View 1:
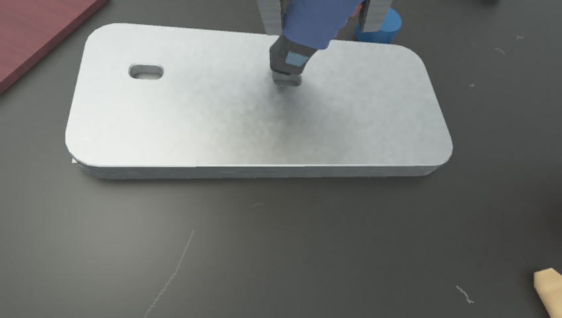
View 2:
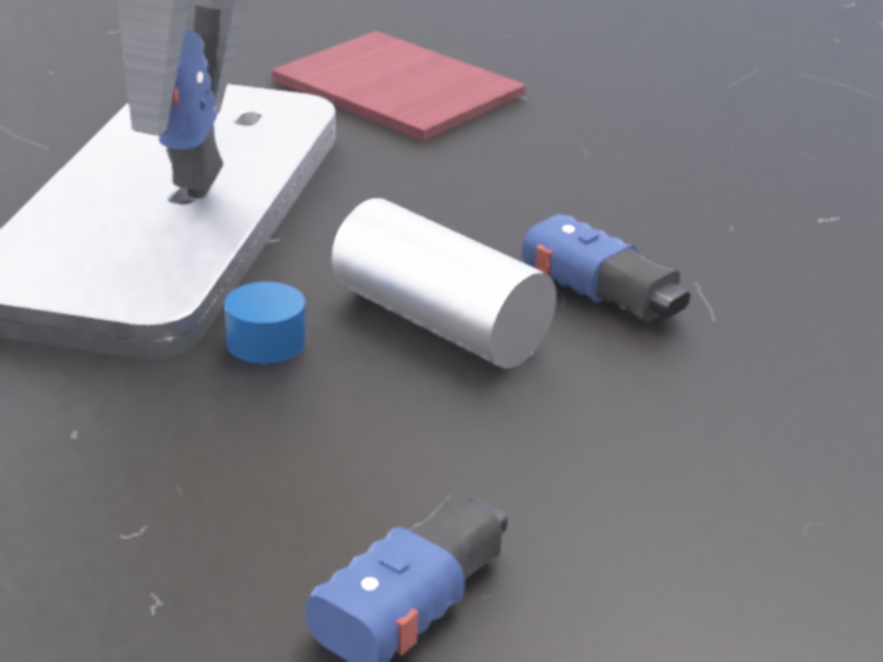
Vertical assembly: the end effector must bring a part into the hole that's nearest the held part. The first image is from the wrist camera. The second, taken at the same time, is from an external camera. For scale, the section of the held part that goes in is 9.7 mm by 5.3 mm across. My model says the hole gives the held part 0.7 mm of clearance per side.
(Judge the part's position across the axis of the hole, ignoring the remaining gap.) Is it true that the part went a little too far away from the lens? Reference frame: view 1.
Yes
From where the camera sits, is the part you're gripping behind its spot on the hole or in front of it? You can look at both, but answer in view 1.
Behind
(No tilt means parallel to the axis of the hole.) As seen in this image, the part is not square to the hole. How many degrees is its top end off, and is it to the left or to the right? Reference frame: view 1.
14 degrees, to the right
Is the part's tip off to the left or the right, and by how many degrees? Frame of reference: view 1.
The left, 14°
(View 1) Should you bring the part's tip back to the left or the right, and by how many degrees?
The right, 14°
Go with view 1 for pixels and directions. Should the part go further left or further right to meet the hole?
right
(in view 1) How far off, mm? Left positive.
4 mm
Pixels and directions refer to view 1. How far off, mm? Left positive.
4 mm
